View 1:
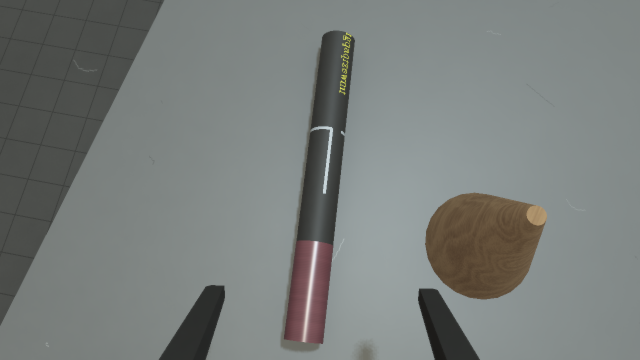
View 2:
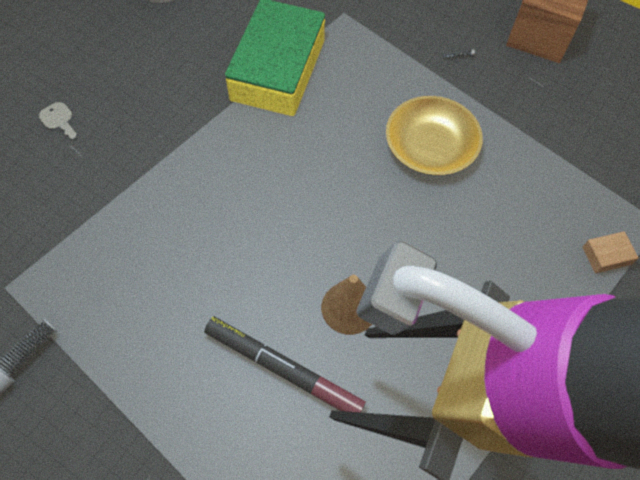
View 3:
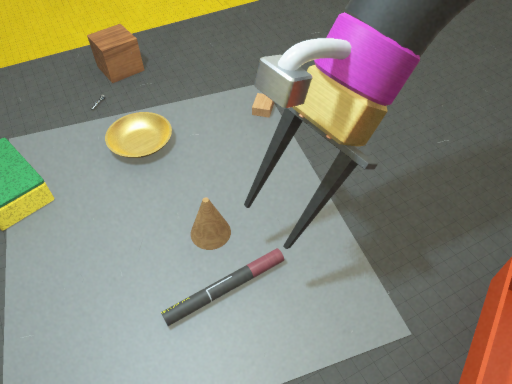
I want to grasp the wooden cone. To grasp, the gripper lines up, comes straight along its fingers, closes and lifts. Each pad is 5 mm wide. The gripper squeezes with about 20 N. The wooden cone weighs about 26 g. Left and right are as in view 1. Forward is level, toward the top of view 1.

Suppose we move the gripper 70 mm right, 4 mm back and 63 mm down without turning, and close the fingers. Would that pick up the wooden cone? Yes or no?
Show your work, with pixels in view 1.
Open fingertips: (420, 309) and (559, 312)
Their height above the table: 6 mm
Way in: clear.
Between the pads: nothing. They close 7 mm short of it.
Answer: No

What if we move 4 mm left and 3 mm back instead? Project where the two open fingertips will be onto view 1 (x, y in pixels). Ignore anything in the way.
(211, 300) and (405, 303)
